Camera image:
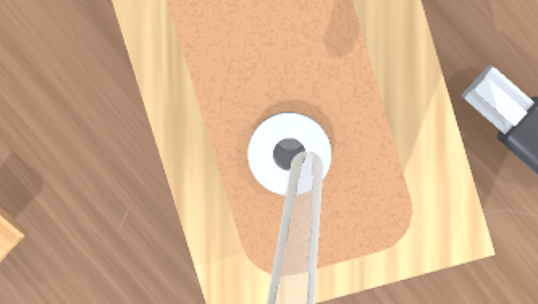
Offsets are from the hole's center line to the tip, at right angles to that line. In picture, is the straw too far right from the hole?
Yes
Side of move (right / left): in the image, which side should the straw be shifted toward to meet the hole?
Left
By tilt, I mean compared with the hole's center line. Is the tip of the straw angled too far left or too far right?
Too far right
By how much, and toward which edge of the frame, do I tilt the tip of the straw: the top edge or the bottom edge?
6° toward the bottom edge
